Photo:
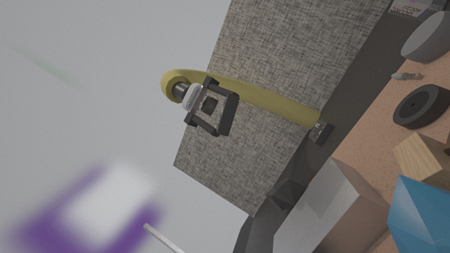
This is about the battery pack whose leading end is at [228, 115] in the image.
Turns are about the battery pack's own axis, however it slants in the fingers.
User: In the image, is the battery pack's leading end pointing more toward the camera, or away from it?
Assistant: Toward
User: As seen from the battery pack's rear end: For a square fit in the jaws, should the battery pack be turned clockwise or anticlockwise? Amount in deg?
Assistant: 11° anticlockwise
